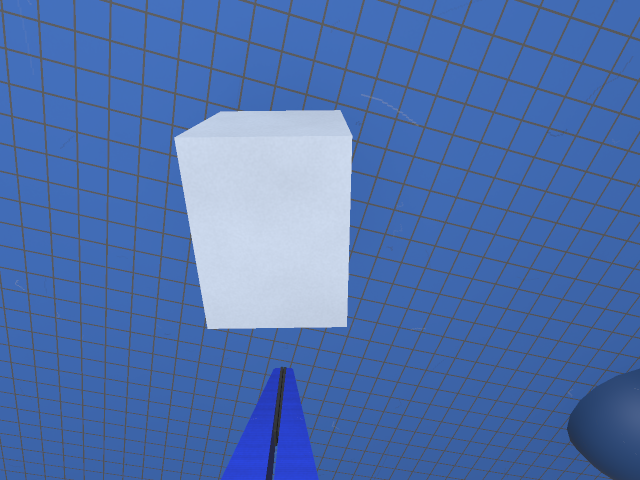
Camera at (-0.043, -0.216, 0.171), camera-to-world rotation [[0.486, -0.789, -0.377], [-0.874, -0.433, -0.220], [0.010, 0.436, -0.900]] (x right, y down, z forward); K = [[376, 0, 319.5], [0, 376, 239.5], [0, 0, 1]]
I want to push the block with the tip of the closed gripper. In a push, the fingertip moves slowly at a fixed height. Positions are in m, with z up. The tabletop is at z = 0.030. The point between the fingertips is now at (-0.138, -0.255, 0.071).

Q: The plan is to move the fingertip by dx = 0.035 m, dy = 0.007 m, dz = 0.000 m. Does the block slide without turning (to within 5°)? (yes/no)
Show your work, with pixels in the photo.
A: The push goes from (283, 373) to (312, 294).
In the photo, it goes mostly up.
The center of mass is at (279, 211). Projected to the push's height, it's at (274, 231).
The push's line passes right of the center of mass.
Pushing up, right of the center of mass, turns it counterclockwise.
Answer: no

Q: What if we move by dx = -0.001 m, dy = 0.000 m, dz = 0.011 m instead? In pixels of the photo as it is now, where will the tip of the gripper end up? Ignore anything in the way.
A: (279, 399)
